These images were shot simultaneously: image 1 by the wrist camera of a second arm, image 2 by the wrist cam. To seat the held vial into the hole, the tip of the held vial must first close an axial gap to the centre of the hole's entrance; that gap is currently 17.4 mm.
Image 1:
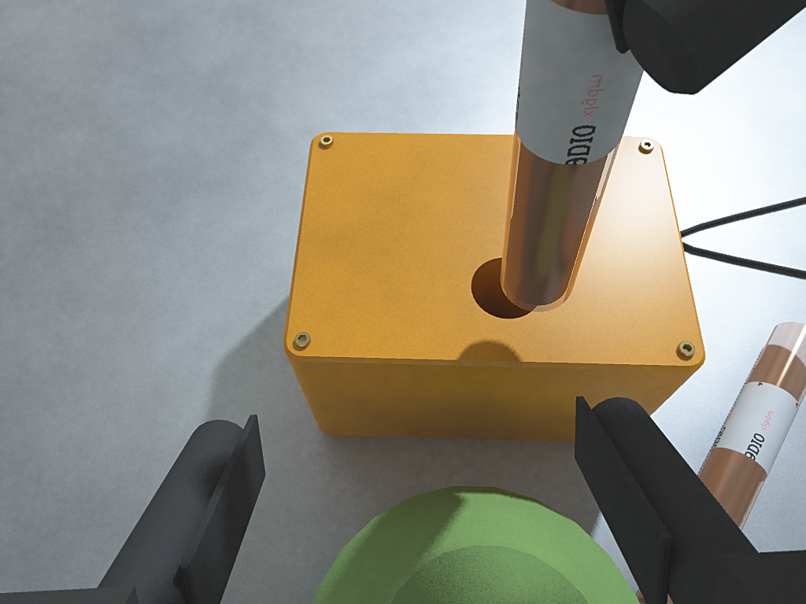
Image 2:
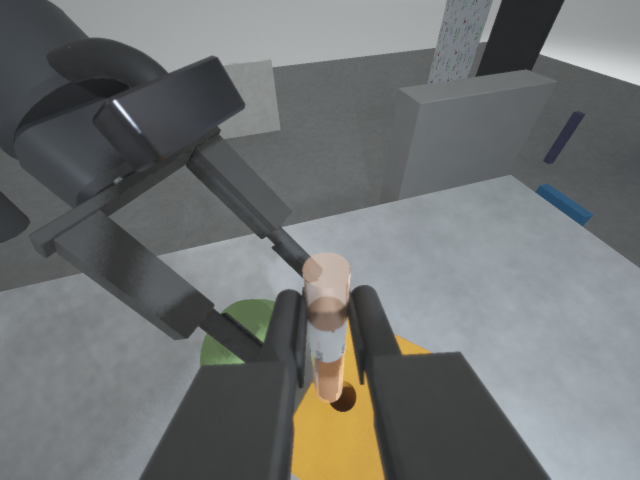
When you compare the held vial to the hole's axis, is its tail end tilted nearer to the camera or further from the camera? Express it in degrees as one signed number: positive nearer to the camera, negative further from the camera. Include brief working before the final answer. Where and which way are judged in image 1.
If it were straight, the held vial would be seen about 32° from end-on
It's seen about 28° from end-on
Its tail end leans 32 - 28 = 4° nearer to the camera, so its bottom points further from the camera
Answer: 4

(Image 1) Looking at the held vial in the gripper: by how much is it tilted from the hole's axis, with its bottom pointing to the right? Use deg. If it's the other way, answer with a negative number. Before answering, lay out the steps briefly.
Bottom at (536, 281)
50 mm back along its center line: (564, 146)
If it were straight, that would be at (584, 135)
The difference has a component of 17.0 px to the left
At about 5.9 px/mm, that's 17.0 / 5.9 = 2.9 mm
Its tail end leans asin(2.9 / 50) = 3° that way, so its bottom points to the right
Answer: 3

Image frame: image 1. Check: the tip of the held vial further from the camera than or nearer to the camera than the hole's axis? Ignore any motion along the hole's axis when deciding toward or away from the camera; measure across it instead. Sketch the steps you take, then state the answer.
Image 1: bottom at (536, 281), hole at (506, 287)
Image 2: bottom at (328, 388), hole at (342, 395)
Let g be the gap along the axis, d the offset away from image 1's camera, and s the offset to the right in image 1
s ≈ 6.8 mm
In image 1 it looks 3.2 mm out along the axis: 0.51 g + 0.86 d - 0.03 s = 3.2
In image 2 it looks 2.4 mm out along the axis: 0.24 g - 0.56 d - 0.79 s = 2.4
Solving: g = 17.5 mm, d = -6.4 mm
Answer: Nearer

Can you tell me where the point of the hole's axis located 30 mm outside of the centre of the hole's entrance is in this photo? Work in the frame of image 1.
(522, 223)

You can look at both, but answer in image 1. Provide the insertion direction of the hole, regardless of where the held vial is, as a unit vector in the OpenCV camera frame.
[0.02, 0.48, 0.88]

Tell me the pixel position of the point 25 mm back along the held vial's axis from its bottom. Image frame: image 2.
(328, 371)

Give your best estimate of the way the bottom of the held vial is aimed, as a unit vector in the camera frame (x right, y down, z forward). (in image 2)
[0.03, 0.74, 0.67]

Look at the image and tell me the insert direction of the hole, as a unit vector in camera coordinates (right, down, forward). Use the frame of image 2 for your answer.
[0.02, 0.68, 0.73]

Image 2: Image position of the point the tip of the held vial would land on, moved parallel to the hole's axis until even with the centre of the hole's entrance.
(328, 395)

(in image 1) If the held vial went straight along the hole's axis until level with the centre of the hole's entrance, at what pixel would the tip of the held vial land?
(525, 313)
